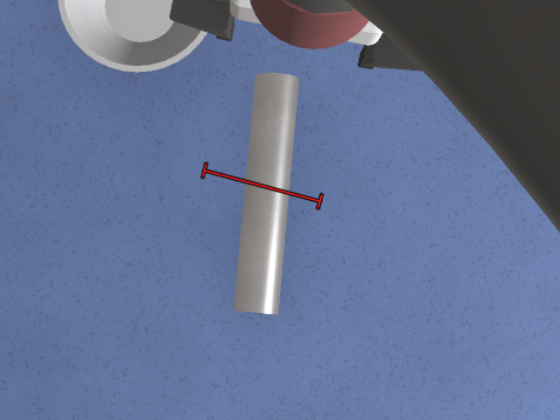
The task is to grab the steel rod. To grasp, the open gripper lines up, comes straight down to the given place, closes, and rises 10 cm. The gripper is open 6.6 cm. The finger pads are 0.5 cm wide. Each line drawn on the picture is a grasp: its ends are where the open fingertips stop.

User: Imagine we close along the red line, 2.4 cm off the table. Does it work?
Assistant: No.
